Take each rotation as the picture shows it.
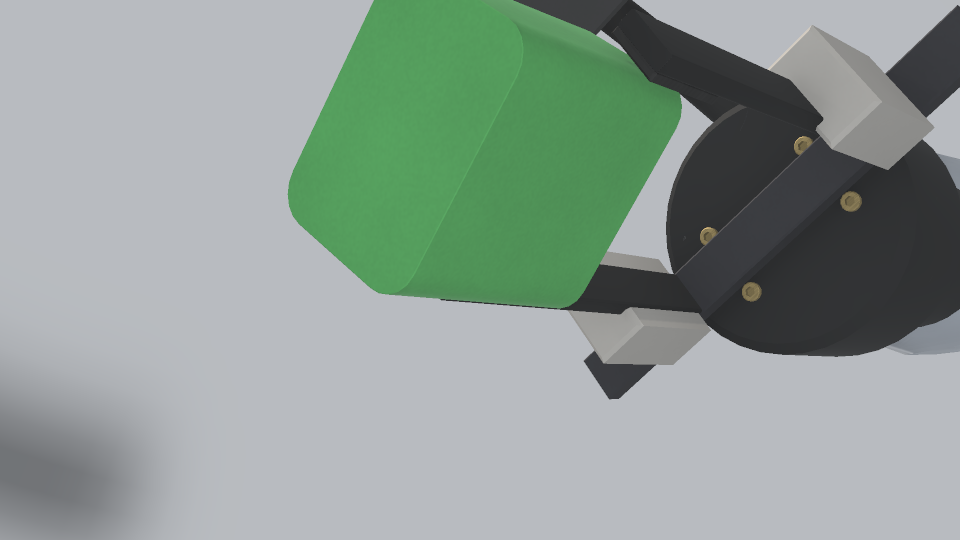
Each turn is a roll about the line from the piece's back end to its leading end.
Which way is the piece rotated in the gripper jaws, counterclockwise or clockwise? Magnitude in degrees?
17° counterclockwise

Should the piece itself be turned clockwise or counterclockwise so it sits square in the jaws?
Clockwise
